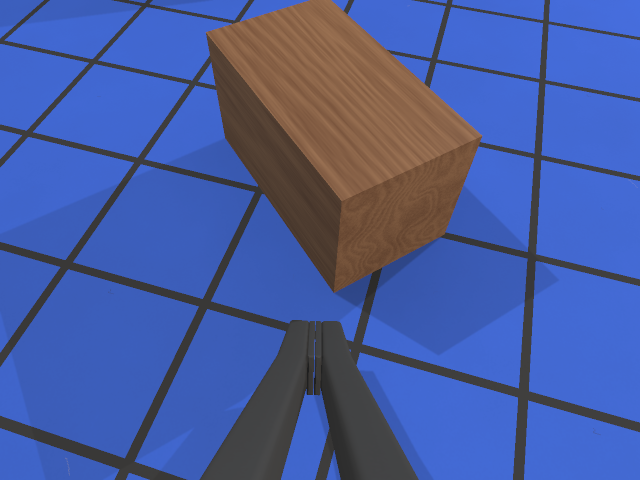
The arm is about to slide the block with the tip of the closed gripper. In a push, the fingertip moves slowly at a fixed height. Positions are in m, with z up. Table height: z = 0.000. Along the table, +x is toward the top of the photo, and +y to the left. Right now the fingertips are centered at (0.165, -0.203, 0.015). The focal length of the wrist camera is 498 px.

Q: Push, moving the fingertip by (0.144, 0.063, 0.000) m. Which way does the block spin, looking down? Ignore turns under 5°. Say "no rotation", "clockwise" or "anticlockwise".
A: no rotation

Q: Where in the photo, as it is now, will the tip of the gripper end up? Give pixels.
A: (186, 60)

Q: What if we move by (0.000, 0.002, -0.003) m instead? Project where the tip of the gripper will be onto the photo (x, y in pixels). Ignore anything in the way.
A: (308, 341)
